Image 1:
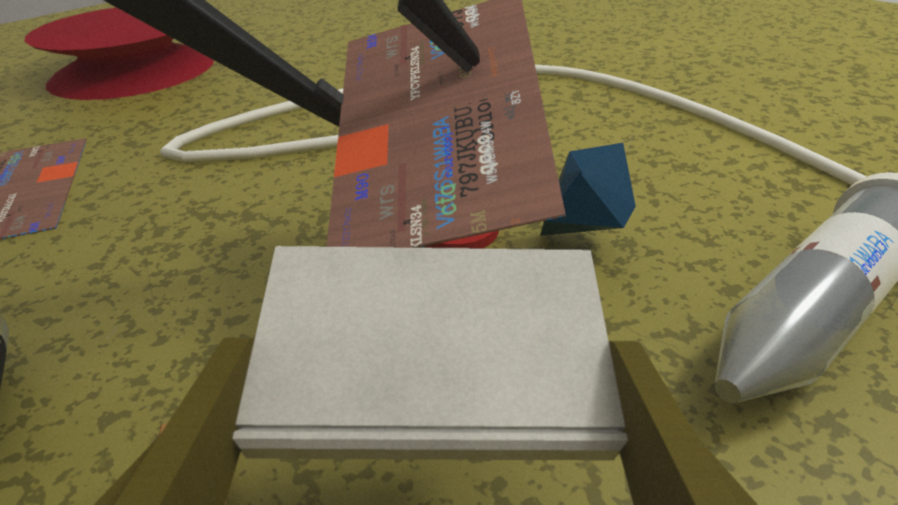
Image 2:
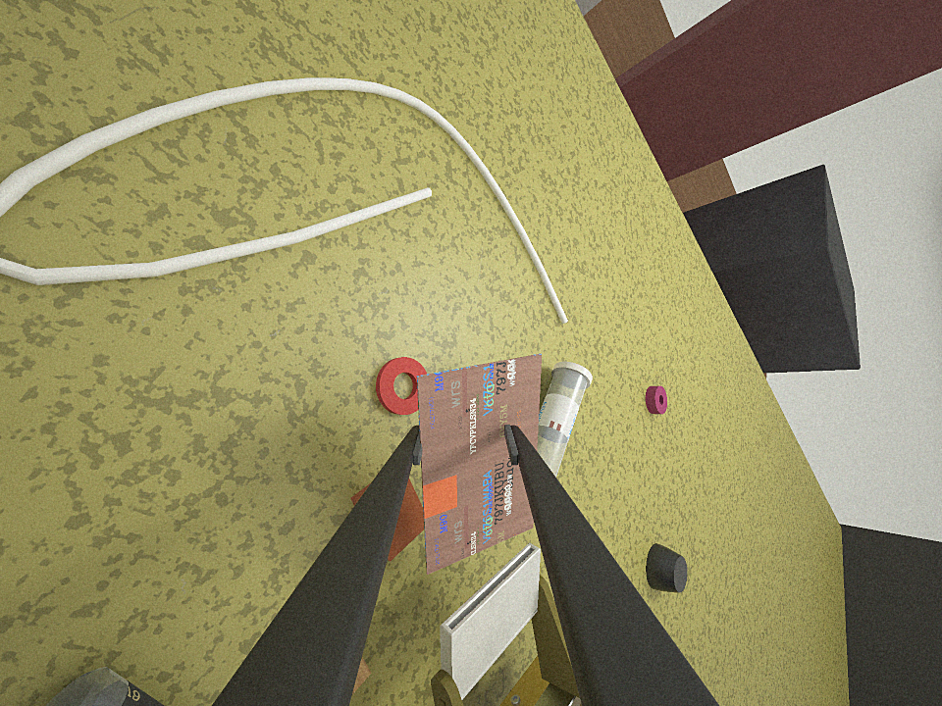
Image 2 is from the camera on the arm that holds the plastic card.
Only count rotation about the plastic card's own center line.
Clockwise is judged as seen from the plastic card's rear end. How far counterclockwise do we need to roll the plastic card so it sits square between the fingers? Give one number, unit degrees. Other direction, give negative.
-28

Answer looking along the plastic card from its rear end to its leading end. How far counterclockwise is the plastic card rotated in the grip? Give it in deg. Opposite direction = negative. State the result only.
28

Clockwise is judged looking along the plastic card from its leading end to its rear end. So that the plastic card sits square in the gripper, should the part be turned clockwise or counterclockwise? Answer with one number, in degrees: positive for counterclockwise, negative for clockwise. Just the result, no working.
28
